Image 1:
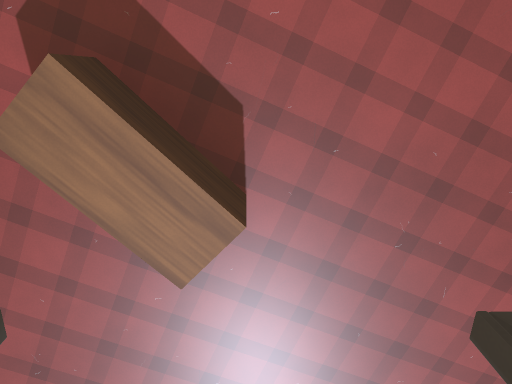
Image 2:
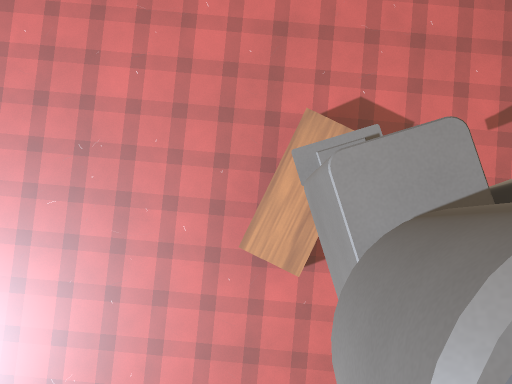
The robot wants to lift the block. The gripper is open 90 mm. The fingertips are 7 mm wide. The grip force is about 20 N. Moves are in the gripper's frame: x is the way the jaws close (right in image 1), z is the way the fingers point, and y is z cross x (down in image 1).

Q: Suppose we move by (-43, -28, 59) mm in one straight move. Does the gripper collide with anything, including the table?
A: No

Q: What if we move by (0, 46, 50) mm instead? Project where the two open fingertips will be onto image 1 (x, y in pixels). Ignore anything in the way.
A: (117, 338) and (365, 339)

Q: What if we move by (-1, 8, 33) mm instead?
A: (81, 270) and (397, 273)
